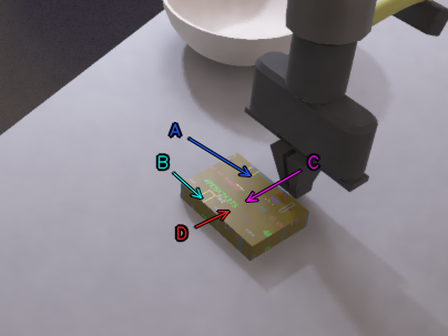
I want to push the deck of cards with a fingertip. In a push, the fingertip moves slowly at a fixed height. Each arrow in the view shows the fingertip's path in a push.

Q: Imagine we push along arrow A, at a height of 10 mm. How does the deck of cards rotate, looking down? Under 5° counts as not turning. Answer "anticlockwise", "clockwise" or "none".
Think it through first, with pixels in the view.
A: The push goes from (189, 138) to (249, 175).
In the view, it goes mostly right.
The center of mass is at (243, 204).
The push's line passes above the center of mass.
Pushing right, above the center of mass, turns it clockwise.
Answer: clockwise
